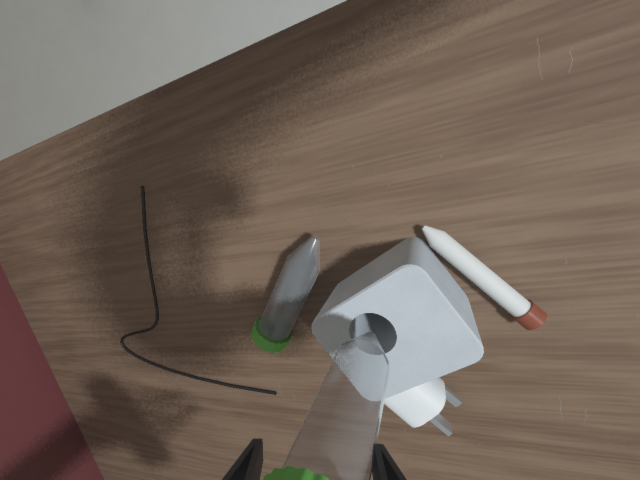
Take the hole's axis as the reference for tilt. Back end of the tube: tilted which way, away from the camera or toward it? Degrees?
Toward the camera, 1.7°
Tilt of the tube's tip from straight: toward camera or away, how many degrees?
Away, 1.7°
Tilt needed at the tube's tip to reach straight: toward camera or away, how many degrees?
Toward, 1.7°
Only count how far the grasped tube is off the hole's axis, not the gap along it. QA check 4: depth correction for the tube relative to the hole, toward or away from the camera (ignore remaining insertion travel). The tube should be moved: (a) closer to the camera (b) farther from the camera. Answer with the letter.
b
